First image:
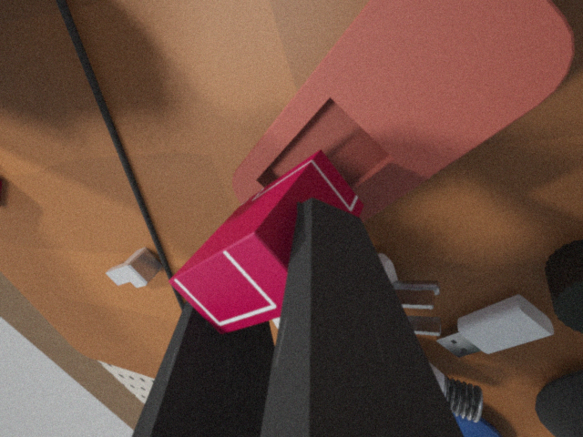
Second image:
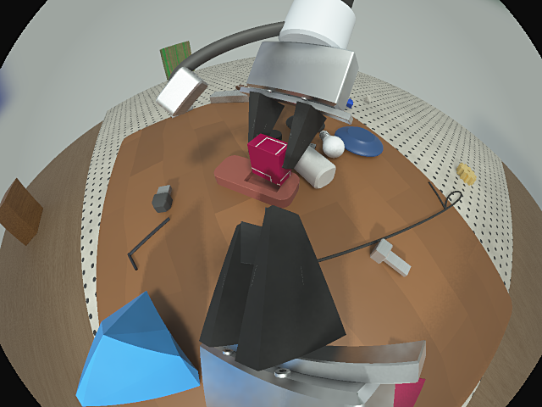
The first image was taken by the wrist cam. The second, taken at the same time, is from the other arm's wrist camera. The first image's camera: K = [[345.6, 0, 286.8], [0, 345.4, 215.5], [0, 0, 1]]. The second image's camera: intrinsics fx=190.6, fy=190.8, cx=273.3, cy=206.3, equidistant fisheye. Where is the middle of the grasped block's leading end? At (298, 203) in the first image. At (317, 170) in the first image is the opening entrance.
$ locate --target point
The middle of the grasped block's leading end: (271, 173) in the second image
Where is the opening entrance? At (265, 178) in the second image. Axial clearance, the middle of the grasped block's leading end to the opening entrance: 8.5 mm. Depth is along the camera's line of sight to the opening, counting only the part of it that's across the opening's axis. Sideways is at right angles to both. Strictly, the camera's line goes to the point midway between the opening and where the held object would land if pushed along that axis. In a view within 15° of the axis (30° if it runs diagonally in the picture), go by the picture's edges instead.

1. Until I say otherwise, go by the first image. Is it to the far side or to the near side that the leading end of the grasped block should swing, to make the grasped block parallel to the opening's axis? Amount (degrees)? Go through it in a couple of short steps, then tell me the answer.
If it were straight, the grasped block would be seen about 41° from end-on
It's seen about 40° from end-on
Its tail end leans 41 - 40 = 1° to the near side, so its leading end points to the far side
Answer: Near side, 1 degree
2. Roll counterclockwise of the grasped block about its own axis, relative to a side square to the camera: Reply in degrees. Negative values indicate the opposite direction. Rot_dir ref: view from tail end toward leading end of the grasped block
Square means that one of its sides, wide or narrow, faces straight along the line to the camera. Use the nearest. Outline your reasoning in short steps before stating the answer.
Across its leading end, its midline runs from (277, 178) to (318, 227)
Square to the camera, that would run from (272, 184) to (324, 222)
So it's rolled about 19° clockwise
Answer: -19
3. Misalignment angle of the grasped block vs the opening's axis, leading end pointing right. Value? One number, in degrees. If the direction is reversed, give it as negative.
2
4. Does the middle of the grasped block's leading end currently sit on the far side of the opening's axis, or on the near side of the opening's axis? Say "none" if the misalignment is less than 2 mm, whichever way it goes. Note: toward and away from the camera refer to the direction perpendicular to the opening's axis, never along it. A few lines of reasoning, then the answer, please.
The first image: leading end at (298, 203), opening at (317, 170)
The second image: leading end at (271, 173), opening at (265, 178)
Let g be the gap along the axis, d the offset away from the first image's camera, and s the offset to the right in the first image
s ≈ 0.3 mm
In the first image it looks 10.8 mm out along the axis: 0.58 g + 0.82 d = 10.8
In the second image it looks 4.6 mm out along the axis: 0.71 g - 0.23 d + 0.66 s = 4.6
Solving: g = 8.5 mm, d = 7.1 mm
Answer: Far side
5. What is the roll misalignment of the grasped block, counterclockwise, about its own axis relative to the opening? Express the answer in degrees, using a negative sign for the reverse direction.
-9
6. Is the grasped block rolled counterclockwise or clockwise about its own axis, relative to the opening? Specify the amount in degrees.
Clockwise, 9 degrees
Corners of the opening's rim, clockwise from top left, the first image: (330, 97), (394, 159), (308, 226), (255, 180)
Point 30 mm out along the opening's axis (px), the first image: (277, 234)
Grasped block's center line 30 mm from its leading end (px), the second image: (269, 149)
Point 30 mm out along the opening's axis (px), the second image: (263, 155)
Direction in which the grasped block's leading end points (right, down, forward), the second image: [0.06, 0.57, 0.82]
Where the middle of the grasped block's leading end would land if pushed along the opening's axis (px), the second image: (272, 179)
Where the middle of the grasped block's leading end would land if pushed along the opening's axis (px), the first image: (308, 187)
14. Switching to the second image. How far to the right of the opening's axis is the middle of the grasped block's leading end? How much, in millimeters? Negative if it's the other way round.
6.9
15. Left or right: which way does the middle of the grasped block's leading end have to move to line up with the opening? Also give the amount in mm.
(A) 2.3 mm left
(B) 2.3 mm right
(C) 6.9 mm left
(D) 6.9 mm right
C
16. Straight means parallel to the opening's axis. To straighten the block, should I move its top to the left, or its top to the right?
Top to the right
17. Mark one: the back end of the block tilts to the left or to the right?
left
